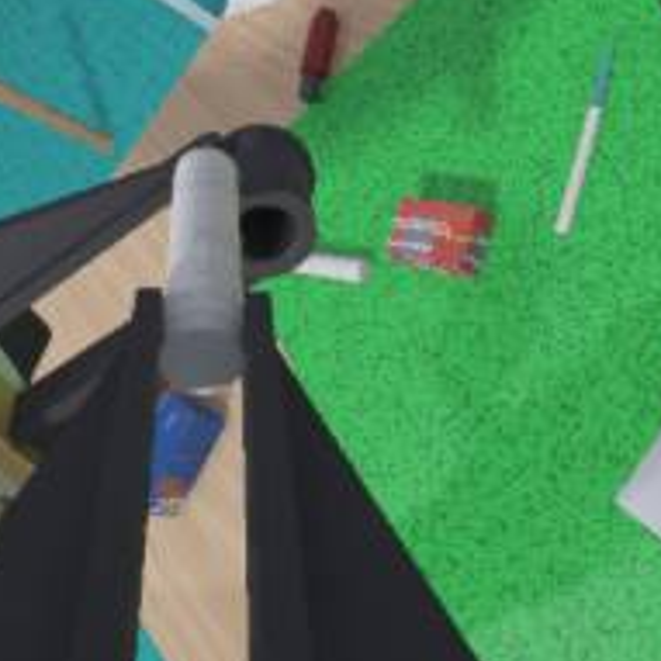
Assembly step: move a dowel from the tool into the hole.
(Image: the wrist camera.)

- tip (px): [206, 175]
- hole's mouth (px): [265, 235]
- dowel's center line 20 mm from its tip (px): [204, 241]
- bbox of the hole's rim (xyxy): [233, 207, 297, 262]
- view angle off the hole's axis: 31°
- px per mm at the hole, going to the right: 6.1
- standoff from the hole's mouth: 0.1 mm
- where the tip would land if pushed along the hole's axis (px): [206, 175]
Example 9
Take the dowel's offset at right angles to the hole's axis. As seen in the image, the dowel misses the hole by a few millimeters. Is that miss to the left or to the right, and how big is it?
To the left, 9.2 mm
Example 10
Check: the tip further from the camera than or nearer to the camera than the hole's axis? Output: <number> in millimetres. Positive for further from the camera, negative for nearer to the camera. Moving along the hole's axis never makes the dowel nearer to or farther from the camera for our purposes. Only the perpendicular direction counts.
-11.5
